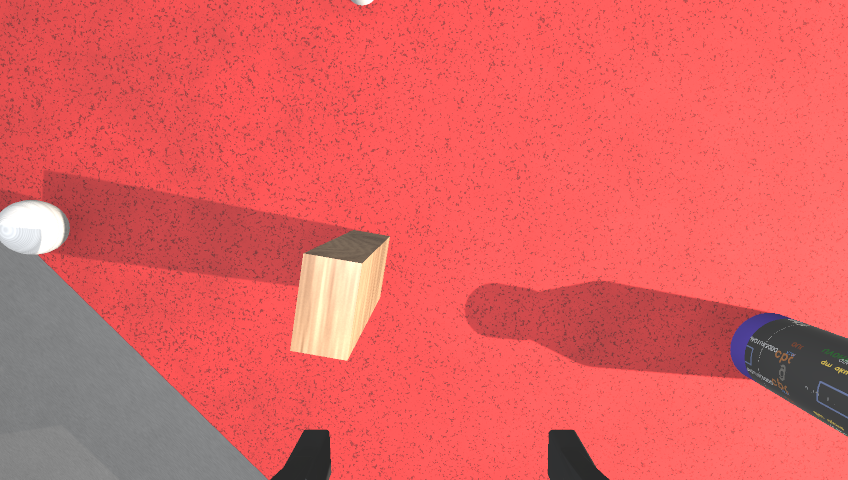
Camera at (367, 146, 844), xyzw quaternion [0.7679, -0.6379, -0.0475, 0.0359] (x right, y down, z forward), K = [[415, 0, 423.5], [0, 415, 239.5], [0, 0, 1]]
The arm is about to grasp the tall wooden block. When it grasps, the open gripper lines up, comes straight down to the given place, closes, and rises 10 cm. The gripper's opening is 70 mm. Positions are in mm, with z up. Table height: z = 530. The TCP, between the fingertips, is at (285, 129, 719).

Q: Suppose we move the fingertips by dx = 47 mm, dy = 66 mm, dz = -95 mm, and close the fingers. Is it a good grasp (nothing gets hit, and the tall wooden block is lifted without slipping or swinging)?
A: Yes.
